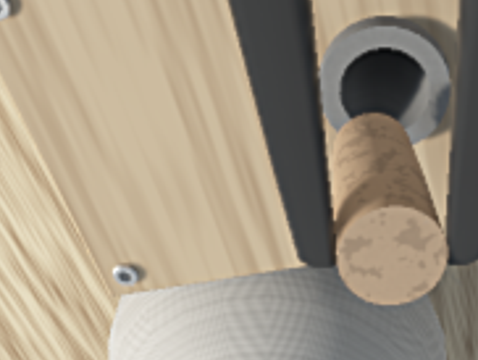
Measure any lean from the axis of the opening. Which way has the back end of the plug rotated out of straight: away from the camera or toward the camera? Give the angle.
Toward the camera, 6°

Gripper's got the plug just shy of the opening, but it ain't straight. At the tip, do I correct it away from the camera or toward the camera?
Toward

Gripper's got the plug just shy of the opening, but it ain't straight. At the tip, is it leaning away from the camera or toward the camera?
Away

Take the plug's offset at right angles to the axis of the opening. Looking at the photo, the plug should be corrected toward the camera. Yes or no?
Yes

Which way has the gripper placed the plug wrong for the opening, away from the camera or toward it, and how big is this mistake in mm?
Away from the camera, 4 mm.

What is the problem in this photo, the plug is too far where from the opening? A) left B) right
A

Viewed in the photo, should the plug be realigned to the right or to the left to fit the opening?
Right

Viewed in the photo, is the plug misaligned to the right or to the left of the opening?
Left

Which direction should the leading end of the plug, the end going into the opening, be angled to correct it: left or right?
right

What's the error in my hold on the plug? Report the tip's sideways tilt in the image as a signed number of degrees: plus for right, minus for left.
-5°
